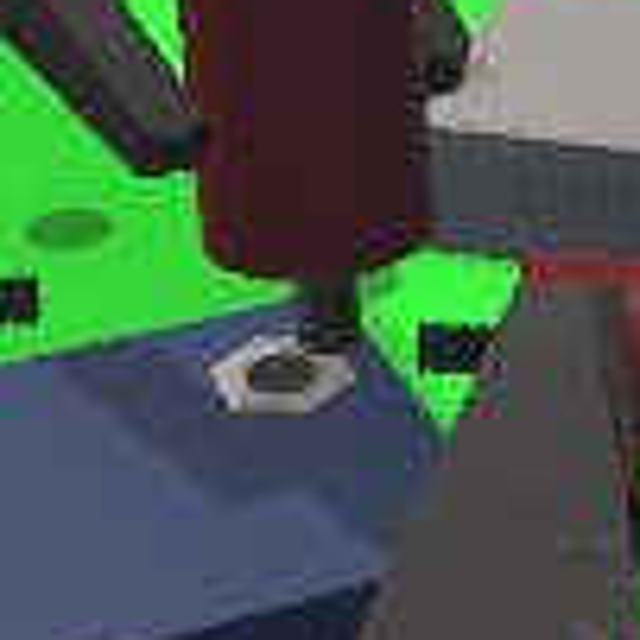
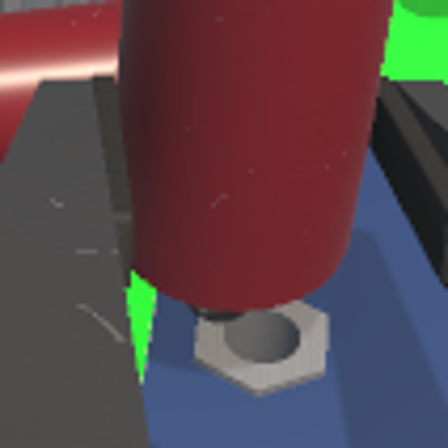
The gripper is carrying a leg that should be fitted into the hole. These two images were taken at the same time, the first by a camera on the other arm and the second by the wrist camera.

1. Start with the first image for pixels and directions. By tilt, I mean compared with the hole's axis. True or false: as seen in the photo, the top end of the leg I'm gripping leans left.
True
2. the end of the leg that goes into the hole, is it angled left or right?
right
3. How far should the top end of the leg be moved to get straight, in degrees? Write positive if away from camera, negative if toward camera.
-5°
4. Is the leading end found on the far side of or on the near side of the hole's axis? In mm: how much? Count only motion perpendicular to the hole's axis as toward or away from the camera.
0 mm
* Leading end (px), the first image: (331, 341)
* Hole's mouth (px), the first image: (282, 373)
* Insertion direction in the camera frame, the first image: [0.00, 0.90, 0.44]
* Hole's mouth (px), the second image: (262, 335)
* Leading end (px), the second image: (218, 298)
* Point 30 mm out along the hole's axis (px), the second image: (288, 138)
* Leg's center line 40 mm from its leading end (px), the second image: (252, 42)
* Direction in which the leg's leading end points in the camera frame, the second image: [-0.03, 0.78, 0.63]
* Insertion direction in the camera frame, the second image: [-0.02, 0.84, 0.55]
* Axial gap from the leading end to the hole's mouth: 4 mm
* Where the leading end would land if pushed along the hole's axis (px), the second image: (215, 321)
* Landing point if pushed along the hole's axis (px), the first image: (332, 368)
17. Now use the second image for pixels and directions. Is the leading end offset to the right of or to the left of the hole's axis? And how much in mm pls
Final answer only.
Left, 6 mm
